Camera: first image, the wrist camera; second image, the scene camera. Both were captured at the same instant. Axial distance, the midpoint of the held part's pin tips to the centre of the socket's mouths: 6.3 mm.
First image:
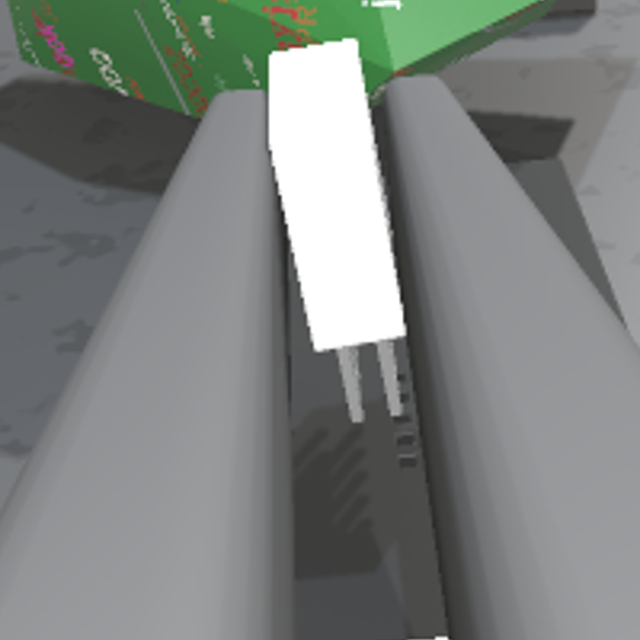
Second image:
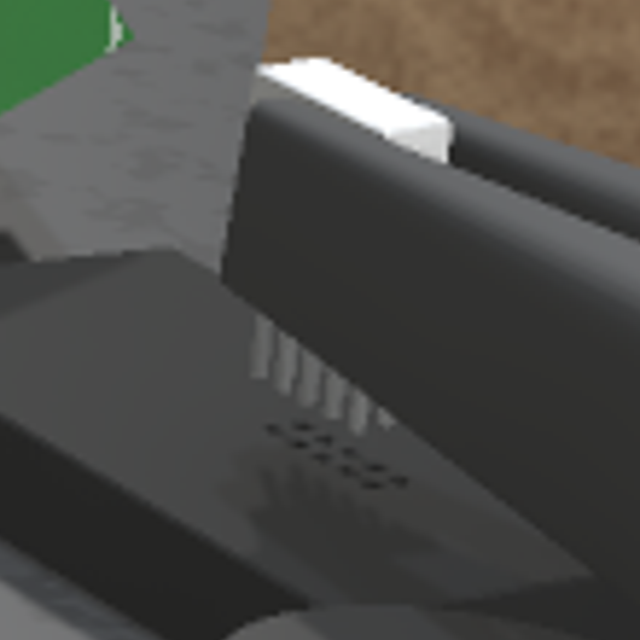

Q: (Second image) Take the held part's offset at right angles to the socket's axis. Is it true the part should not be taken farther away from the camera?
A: No
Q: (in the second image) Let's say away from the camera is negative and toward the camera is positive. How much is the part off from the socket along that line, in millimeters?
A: +4 mm
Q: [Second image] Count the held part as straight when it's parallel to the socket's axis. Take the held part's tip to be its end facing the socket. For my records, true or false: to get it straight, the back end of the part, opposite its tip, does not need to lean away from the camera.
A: False
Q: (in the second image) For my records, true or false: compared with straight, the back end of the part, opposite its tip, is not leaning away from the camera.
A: True
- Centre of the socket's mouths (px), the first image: [420, 415]
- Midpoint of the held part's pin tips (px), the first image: [372, 372]
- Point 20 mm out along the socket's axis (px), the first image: [400, 233]
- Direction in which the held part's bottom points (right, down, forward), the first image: [0.17, 0.88, 0.44]
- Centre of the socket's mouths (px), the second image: [336, 455]
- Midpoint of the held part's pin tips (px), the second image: [321, 400]
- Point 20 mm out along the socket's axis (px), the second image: [367, 250]
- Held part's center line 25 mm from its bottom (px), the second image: [347, 143]
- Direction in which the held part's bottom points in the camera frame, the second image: [-0.07, 0.98, 0.21]
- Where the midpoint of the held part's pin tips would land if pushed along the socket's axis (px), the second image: [312, 464]
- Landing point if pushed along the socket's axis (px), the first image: [379, 428]
